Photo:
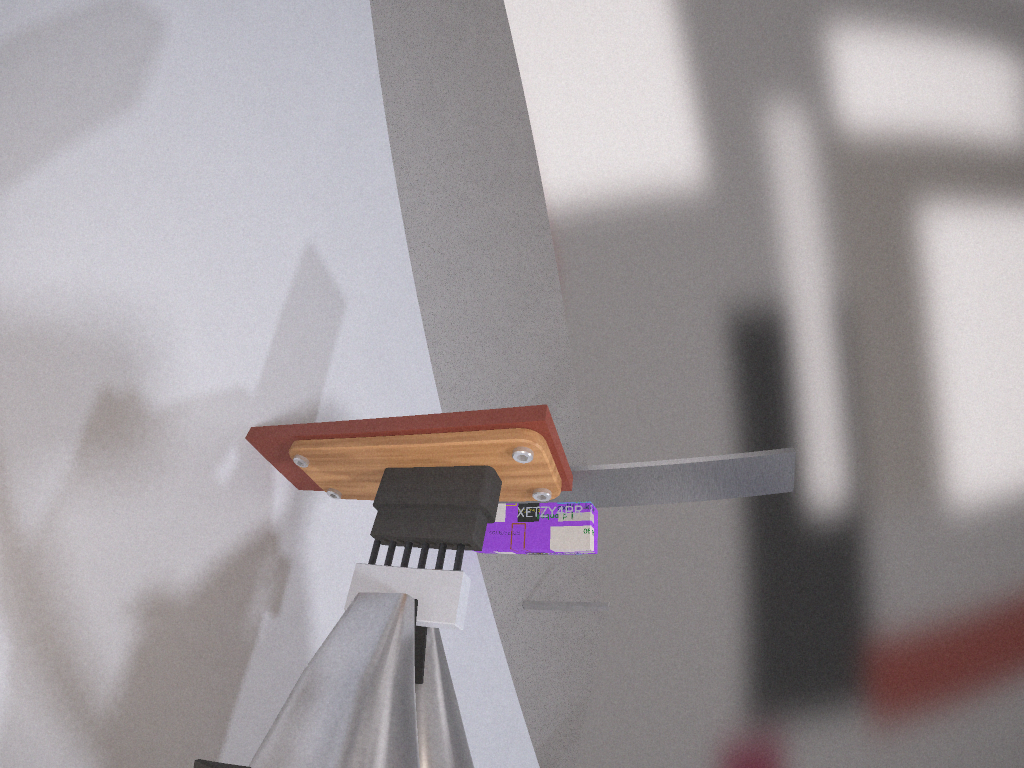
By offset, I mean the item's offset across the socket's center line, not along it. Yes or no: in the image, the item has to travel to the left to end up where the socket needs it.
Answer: No
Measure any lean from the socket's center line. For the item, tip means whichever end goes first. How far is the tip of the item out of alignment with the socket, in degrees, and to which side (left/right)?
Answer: 2 degrees, left
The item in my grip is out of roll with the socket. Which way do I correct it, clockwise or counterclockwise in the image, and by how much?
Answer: Counterclockwise, by 4°.
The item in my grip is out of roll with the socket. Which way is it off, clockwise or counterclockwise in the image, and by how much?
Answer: Clockwise, by 4°.
